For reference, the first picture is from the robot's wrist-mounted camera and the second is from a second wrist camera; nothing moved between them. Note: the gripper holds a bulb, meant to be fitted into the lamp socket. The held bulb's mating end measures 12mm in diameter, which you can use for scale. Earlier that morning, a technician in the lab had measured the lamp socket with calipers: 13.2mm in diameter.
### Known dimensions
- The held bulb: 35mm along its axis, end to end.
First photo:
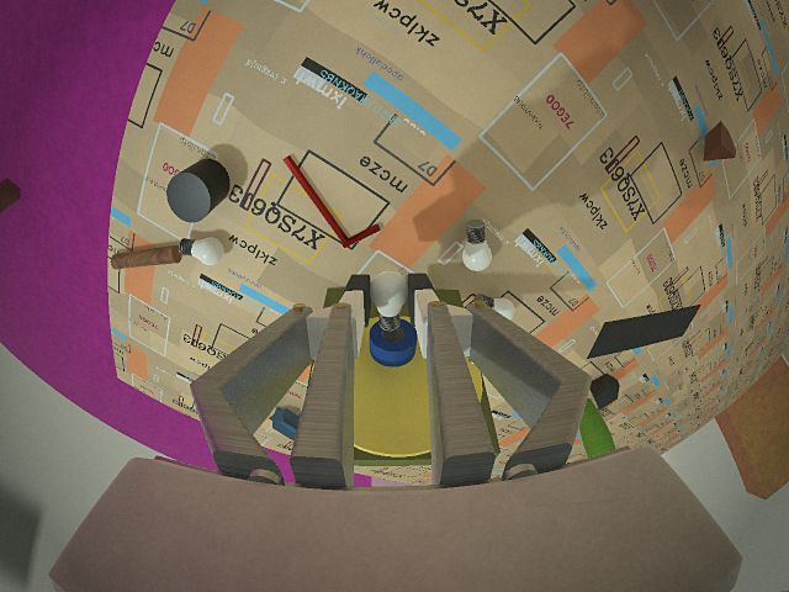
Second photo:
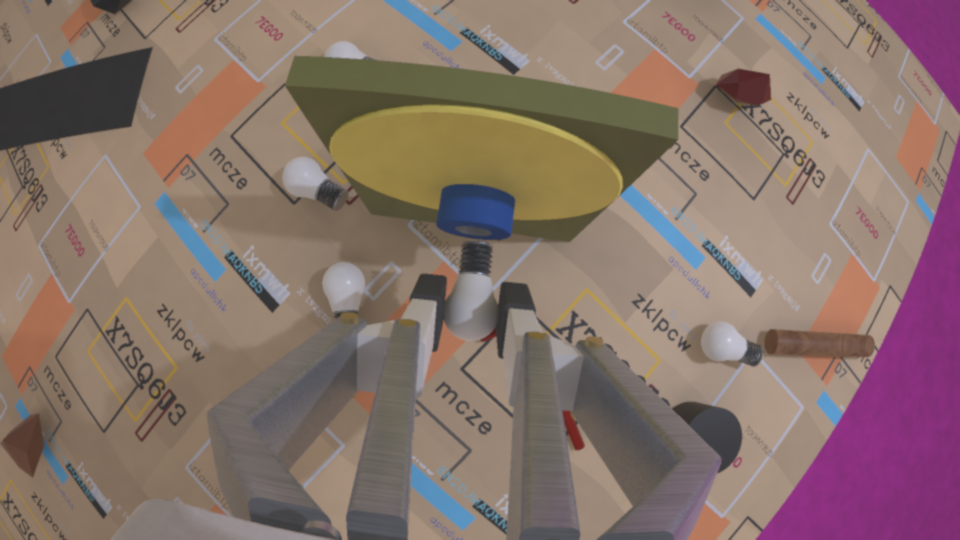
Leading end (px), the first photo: (389,323)
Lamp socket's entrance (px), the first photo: (393,333)
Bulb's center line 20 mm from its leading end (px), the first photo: (389,297)
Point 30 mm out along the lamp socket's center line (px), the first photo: (395,291)
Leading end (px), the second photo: (477,245)
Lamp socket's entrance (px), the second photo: (473,231)
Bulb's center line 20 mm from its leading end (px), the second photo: (472,299)
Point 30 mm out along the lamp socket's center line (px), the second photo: (461,314)
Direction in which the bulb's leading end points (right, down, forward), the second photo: [0.09, -0.97, 0.22]
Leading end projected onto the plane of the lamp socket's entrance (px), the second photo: (479,234)
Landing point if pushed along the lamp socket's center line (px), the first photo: (389,328)
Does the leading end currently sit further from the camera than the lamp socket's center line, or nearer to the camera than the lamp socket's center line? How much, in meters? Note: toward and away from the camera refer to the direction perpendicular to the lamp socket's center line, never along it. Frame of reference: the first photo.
0.0038 m further
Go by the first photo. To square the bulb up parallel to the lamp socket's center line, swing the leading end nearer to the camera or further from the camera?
Nearer
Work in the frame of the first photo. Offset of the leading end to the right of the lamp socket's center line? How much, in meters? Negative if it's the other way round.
-0.0023
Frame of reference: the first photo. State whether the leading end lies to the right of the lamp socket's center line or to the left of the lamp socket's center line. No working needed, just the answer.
Left
